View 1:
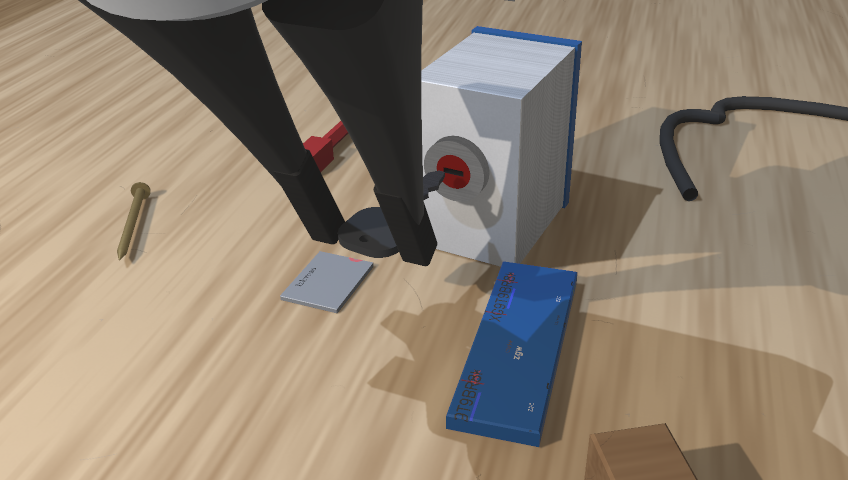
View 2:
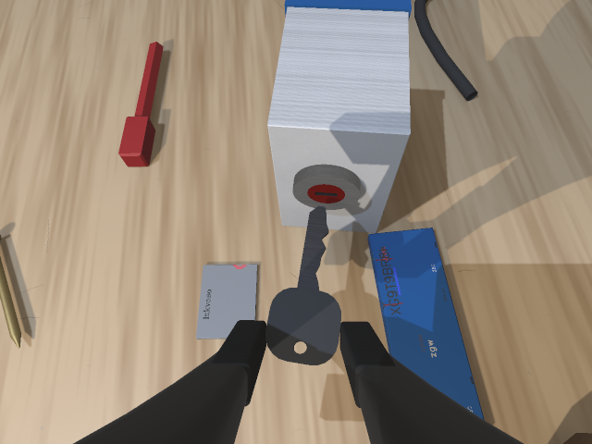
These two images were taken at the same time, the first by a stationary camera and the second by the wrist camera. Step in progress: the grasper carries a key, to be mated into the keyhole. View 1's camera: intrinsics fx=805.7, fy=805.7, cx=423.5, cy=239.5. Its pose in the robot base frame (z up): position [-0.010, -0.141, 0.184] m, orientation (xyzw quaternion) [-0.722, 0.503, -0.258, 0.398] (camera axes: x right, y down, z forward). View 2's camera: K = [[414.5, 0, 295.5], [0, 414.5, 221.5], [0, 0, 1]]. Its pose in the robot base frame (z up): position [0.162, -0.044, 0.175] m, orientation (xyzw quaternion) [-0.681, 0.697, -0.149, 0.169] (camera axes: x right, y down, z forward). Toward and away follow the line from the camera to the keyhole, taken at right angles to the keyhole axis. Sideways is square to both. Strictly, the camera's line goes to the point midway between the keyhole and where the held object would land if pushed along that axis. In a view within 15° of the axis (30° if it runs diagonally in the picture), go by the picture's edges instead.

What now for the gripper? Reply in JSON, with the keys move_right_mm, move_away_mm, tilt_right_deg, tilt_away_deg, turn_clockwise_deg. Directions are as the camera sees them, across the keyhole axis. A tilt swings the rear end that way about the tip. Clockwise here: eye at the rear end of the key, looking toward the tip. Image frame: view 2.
{"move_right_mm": 1.1, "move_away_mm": 2.5, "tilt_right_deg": 3, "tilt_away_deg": -2, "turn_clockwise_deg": 0}
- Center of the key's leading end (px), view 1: (442, 173)
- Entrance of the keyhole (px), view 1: (453, 171)
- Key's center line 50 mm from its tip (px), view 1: (363, 244)
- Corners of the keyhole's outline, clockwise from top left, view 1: (443, 167), (463, 171), (463, 176), (443, 172)
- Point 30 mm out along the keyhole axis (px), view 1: (414, 209)
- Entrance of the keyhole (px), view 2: (326, 194)
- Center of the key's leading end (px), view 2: (321, 207)
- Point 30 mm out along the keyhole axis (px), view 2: (319, 271)
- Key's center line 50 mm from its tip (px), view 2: (299, 352)
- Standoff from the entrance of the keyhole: 7 mm
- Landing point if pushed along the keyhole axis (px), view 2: (323, 190)
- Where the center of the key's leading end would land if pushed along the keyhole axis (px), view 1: (450, 165)
